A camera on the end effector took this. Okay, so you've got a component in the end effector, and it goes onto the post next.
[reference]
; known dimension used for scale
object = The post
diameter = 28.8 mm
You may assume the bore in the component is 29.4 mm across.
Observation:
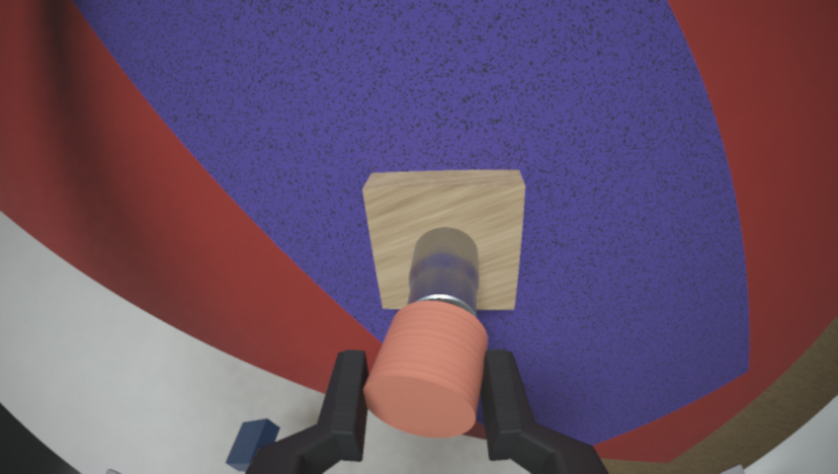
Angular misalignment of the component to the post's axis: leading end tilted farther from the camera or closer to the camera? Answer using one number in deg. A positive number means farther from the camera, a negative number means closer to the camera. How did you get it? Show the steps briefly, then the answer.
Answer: If it were straight, the component would be seen about 47° from end-on
It's seen about 49° from end-on
Its rear end leans 49 - 47 = 2° farther from the camera, so its leading end points closer to the camera
=> -2
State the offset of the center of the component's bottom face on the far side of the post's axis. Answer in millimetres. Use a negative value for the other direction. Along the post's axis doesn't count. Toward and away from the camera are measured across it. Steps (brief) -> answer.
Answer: Leading end at (438,336), post at (440,323)
Gap along the axis ≈ 18.2 mm
Pushed straight on, it lands at (441,301)
Its miss has a component of 21.9 px closer to the camera
Scale that way ≈ 1.87 px/mm
Offset = 21.9 / 1.87 = 11.7 mm
=> -11.7
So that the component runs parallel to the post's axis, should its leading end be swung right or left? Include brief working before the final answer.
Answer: Leading end at (438,336)
20 mm back along its center line: (425,384)
If it were straight, that would be at (434,384)
The difference has a component of 9.3 px left
At about 3.32 px/mm, that's 9.3 / 3.32 = 2.8 mm
Its rear end leans asin(2.8 / 20) = 8° that way, so its leading end points right
=> left
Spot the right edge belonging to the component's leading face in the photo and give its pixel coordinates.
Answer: (487,345)
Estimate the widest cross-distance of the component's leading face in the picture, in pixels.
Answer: 98 px
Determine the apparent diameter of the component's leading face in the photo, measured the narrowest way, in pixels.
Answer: 64 px
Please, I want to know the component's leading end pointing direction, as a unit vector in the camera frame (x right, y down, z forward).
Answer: [0.24, -0.54, 0.81]
